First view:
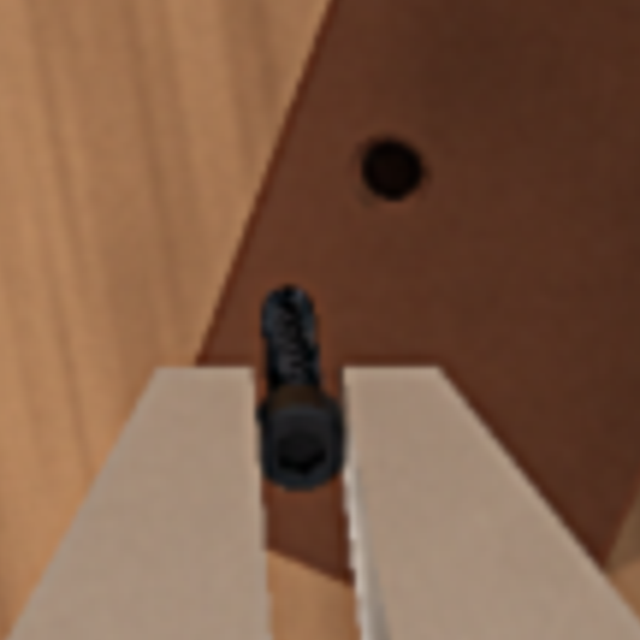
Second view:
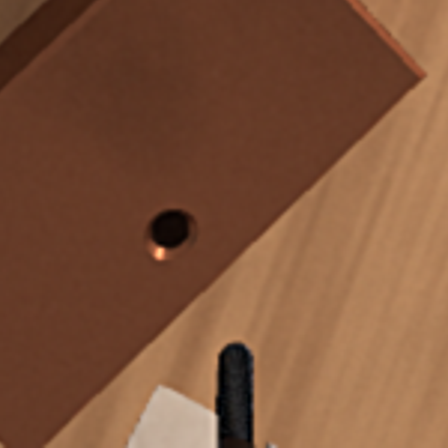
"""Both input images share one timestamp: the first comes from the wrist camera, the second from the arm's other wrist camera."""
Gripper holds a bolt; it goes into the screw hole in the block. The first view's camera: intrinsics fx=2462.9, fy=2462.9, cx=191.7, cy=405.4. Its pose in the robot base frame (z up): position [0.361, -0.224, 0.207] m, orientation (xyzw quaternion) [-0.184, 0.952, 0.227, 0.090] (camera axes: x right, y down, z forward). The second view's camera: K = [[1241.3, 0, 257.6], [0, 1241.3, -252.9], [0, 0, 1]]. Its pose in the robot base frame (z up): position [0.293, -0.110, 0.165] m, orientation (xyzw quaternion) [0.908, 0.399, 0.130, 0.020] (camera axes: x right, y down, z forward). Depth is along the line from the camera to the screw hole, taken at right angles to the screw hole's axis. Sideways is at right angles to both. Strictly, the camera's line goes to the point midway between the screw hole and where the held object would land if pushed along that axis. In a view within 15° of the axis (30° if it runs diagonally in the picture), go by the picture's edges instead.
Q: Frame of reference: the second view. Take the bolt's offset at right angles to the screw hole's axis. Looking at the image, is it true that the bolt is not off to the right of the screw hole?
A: No
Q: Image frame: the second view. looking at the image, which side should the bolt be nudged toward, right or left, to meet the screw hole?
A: left
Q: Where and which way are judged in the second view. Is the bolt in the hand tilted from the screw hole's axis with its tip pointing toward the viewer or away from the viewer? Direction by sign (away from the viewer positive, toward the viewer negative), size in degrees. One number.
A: +11
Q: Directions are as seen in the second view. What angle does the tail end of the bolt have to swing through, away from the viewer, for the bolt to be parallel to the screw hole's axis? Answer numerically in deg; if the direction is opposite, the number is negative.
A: +11
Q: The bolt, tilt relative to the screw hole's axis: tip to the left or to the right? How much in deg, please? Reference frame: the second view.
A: 10° right
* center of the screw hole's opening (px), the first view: [389, 174]
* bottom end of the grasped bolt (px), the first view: [287, 309]
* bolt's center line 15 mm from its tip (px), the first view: [295, 393]
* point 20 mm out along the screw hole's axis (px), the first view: [340, 258]
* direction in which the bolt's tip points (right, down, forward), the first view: [0.00, -0.42, 0.91]
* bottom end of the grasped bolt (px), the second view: [236, 359]
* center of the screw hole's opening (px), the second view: [171, 234]
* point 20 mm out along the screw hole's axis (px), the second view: [198, 325]
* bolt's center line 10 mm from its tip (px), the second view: [234, 409]
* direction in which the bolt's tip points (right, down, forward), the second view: [0.00, -0.01, 1.00]
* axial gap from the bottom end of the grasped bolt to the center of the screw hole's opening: 27.1 mm
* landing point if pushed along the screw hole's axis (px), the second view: [193, 230]
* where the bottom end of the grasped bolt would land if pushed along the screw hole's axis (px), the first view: [359, 190]
